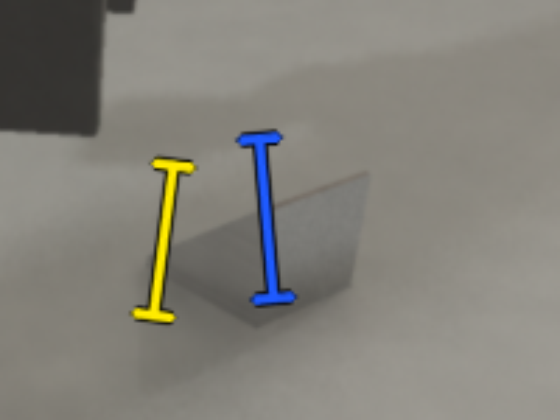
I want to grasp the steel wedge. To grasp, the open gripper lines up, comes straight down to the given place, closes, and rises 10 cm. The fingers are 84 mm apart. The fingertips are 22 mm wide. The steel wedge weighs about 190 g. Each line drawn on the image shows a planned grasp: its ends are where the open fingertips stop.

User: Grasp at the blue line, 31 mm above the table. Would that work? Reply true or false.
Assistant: false
